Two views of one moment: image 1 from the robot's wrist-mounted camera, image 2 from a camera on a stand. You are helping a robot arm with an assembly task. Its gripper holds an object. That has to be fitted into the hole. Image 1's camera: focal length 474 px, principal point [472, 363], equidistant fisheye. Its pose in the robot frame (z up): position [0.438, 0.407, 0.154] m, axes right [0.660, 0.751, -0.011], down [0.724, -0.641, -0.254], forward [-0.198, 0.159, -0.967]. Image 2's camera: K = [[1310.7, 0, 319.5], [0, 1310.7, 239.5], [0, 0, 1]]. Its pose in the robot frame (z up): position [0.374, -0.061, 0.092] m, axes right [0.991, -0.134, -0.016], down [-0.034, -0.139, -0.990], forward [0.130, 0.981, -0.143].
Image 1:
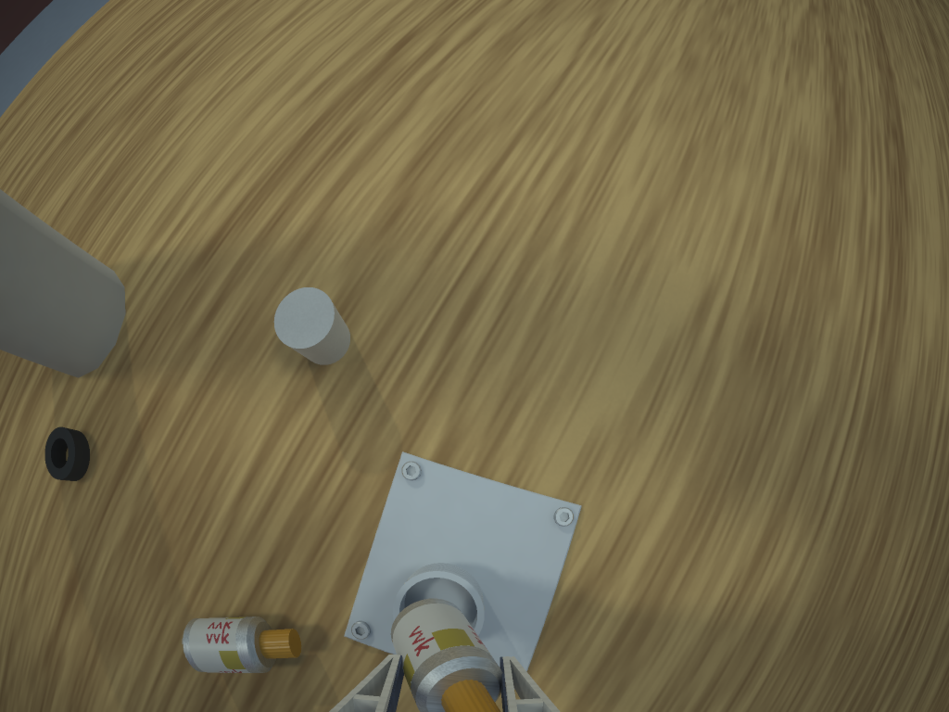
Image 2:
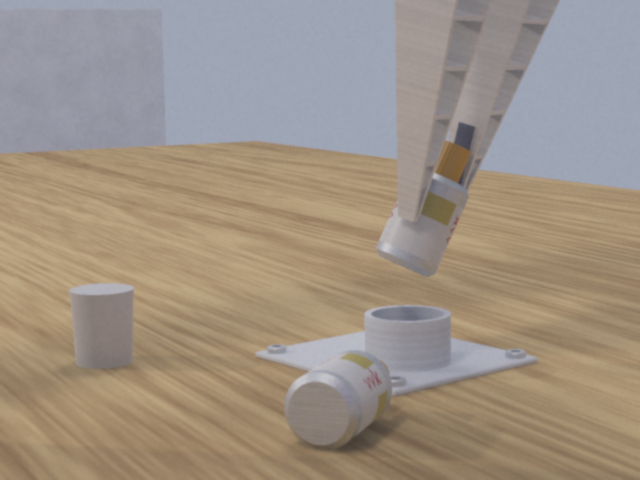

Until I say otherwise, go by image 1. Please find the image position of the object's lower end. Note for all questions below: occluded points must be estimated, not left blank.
[426, 626]

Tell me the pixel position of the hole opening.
[438, 614]

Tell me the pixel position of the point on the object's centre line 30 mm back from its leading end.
[460, 690]

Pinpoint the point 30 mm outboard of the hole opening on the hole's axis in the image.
[428, 643]

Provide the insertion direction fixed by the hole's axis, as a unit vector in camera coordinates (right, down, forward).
[0.01, 0.25, 0.97]

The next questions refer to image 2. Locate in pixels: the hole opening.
[407, 313]

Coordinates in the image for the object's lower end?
[402, 266]

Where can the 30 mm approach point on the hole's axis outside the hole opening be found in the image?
[407, 226]

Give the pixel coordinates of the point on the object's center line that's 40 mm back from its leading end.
[451, 158]

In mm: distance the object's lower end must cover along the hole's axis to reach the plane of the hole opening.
16.4 mm

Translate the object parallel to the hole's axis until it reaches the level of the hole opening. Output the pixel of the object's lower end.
[403, 314]

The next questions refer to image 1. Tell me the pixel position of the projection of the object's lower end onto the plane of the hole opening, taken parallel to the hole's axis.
[432, 612]

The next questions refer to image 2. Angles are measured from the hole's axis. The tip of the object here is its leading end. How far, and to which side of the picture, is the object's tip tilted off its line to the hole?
24.3° to the left

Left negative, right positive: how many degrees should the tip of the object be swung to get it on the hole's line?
24.3°

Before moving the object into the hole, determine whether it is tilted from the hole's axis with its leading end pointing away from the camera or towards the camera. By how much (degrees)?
Towards, 10.5°

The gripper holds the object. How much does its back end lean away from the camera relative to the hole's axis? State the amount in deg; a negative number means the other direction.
10.5

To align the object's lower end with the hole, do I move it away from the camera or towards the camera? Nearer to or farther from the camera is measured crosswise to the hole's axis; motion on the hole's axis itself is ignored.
Away

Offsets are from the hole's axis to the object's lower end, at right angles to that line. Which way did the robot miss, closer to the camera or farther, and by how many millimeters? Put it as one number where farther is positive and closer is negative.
-1.3 mm

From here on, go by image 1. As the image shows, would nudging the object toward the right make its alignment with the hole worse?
No

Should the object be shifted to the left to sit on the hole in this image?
No

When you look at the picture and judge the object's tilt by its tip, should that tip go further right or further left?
The tip should go further right.
